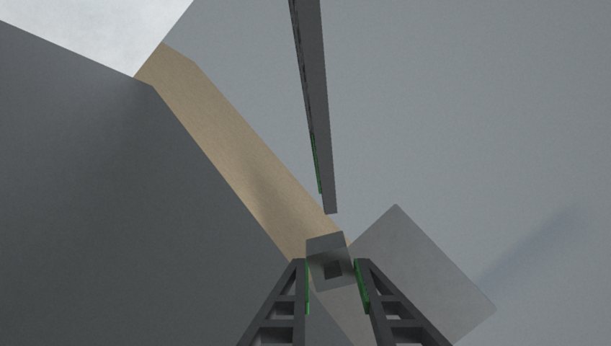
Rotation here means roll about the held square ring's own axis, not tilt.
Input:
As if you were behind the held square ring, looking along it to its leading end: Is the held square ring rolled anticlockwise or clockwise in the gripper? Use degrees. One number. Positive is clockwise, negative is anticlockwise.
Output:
-16
